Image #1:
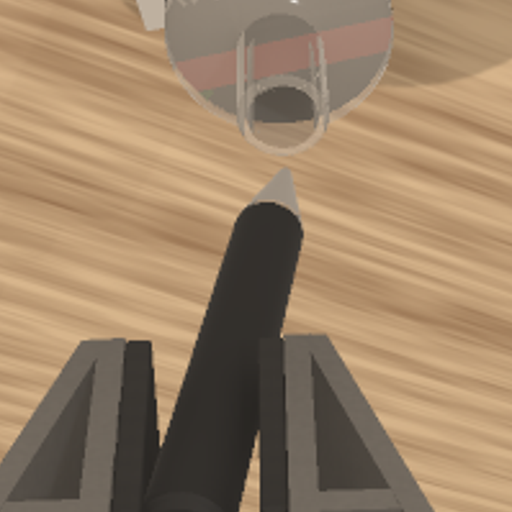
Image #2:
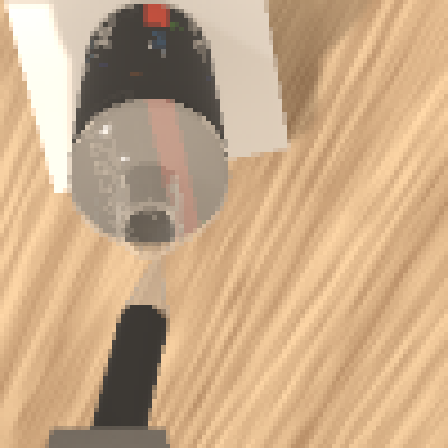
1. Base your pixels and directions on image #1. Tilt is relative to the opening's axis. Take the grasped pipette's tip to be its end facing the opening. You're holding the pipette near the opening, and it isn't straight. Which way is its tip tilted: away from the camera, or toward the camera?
away
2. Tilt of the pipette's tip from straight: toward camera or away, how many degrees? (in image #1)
Away, 9°
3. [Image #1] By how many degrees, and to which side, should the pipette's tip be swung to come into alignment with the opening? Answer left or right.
7 degrees, left
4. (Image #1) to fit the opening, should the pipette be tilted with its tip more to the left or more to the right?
left
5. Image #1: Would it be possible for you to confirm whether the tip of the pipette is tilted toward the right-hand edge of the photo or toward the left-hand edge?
It is tilted toward the right-hand edge.
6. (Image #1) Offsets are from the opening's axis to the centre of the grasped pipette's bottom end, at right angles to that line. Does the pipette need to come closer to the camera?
Yes.
